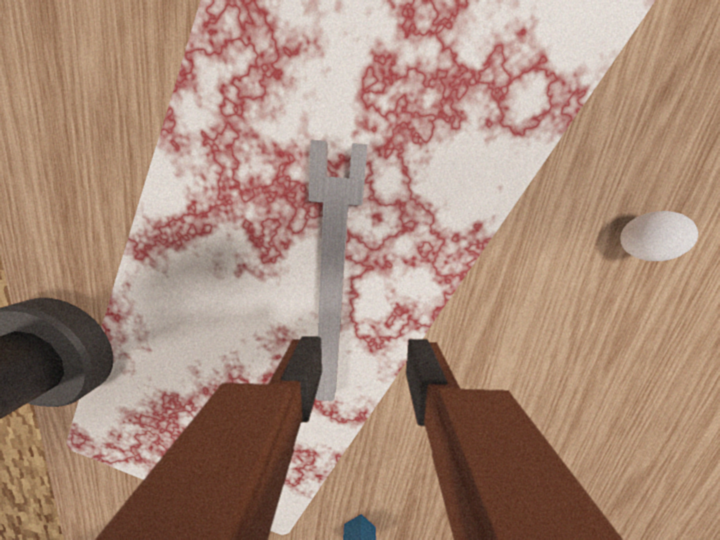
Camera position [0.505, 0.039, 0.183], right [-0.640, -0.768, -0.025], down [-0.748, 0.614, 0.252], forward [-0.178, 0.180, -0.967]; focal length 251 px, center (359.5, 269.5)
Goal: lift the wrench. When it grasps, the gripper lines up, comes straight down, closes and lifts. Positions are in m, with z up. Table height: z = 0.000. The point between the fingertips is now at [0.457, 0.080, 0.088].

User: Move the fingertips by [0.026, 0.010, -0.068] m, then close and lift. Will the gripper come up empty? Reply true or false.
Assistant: true

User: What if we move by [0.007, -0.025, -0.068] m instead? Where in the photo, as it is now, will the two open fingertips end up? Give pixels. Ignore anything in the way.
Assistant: [360, 267] and [414, 268]

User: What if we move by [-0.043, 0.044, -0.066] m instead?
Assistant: [331, 377] and [380, 378]

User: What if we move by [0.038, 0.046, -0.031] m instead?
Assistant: [223, 321] and [288, 322]

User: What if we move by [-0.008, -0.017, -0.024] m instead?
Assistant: [365, 320] and [435, 322]
